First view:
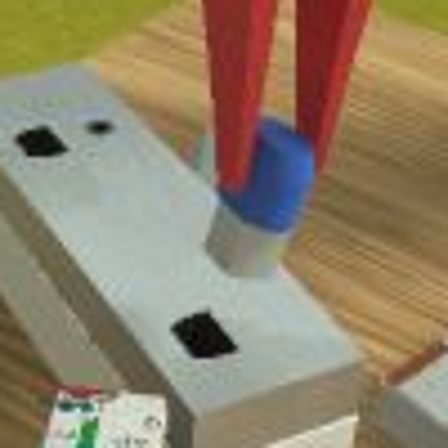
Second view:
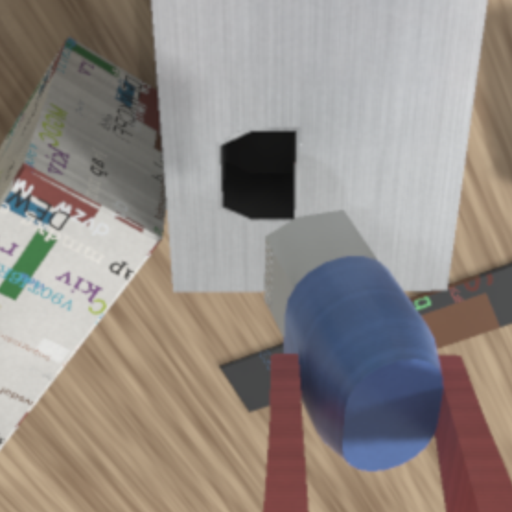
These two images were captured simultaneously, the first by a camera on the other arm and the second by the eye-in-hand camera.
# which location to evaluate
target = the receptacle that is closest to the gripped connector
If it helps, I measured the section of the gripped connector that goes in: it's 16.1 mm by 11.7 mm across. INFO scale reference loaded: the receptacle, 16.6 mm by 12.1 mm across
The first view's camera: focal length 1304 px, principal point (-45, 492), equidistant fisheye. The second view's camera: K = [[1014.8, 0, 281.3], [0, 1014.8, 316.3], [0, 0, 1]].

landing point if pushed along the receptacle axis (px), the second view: (297, 183)
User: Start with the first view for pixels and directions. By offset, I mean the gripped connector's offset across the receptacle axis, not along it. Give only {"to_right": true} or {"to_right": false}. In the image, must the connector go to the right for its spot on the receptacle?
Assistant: {"to_right": false}
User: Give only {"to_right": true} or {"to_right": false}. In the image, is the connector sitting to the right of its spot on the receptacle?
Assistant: {"to_right": true}
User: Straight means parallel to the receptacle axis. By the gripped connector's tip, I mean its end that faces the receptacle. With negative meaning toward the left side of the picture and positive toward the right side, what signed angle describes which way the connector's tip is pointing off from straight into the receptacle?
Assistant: -14°
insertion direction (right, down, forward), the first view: [0.07, 0.67, 0.74]
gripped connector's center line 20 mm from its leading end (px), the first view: (261, 188)
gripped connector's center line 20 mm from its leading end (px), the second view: (351, 346)
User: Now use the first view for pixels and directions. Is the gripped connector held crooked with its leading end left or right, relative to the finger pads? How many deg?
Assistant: 17° left
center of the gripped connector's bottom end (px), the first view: (234, 262)
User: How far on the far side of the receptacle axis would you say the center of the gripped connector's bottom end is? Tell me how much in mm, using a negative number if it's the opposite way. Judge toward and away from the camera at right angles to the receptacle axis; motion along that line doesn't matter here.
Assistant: 2.4
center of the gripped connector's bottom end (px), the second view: (302, 261)
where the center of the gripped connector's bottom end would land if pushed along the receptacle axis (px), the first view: (227, 332)
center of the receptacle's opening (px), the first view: (202, 336)
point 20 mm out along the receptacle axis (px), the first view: (207, 271)
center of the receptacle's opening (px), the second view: (258, 176)
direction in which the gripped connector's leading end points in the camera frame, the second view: [-0.31, -0.60, 0.74]
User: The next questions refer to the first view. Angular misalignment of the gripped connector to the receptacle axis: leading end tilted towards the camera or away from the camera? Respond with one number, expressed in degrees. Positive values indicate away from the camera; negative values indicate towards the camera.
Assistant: -10
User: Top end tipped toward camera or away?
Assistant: away
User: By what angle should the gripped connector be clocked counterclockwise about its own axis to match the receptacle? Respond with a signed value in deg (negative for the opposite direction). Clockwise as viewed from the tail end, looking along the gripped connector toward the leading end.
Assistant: 1
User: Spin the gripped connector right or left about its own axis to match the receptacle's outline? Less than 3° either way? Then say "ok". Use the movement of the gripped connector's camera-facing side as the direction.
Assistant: ok
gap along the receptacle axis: 21.7 mm
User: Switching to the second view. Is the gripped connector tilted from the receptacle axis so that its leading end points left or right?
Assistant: left
